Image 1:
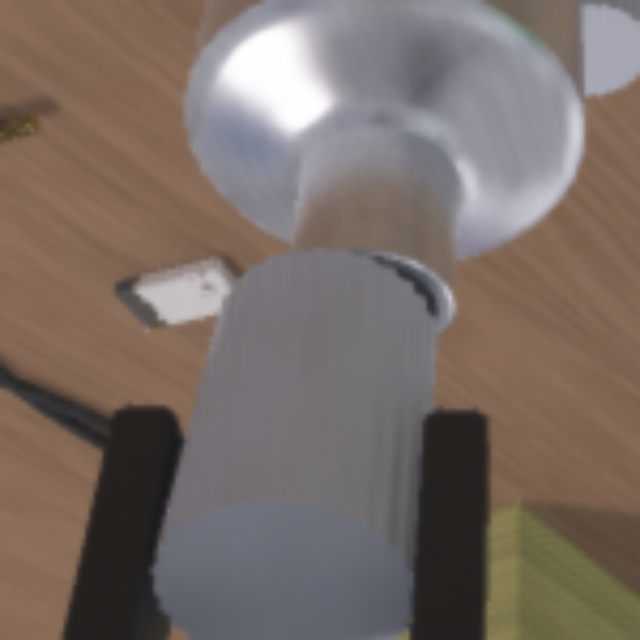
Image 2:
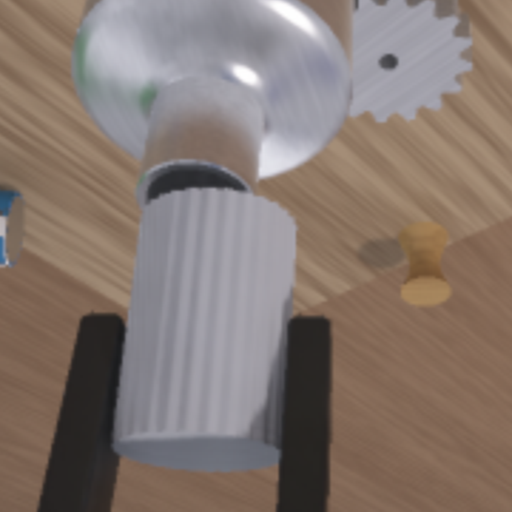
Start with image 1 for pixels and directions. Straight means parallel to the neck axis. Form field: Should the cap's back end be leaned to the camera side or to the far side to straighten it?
The back end should be leaned 13° to the far side.
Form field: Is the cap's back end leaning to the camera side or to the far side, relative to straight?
The back end leans 13° to the camera side.
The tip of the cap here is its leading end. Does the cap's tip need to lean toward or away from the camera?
It needs to lean toward the camera.
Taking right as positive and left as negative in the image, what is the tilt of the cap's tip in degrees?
2°
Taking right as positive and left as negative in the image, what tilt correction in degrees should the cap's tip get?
-2°
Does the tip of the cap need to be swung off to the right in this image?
No.
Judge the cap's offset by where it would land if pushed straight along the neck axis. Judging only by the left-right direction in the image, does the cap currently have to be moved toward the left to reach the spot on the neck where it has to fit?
No
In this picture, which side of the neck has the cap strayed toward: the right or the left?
It has strayed toward the left.
